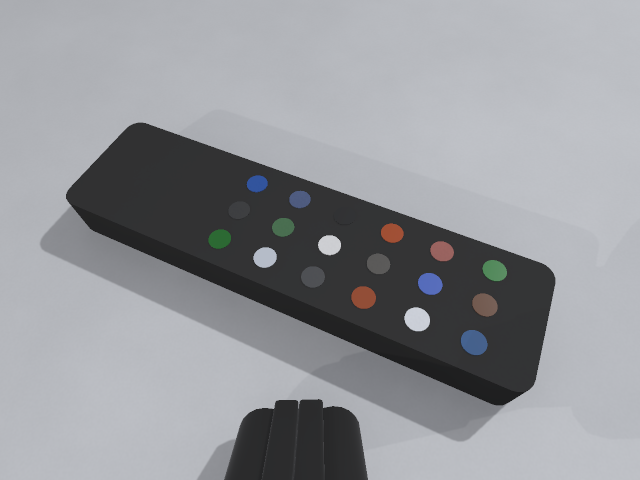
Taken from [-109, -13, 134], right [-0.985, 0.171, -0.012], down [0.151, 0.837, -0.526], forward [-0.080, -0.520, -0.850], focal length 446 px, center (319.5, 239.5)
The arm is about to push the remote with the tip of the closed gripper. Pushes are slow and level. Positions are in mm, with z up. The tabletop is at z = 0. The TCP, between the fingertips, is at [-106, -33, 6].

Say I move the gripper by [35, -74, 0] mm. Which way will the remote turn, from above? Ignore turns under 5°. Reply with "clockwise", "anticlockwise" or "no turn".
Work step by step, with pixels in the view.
The push goes from [299, 430] to [167, 222].
In the view, it goes mostly up.
The center of mass is at [296, 245].
The push's line passes left of the center of mass.
Pushing up, left of the center of mass, turns it clockwise.
Answer: clockwise
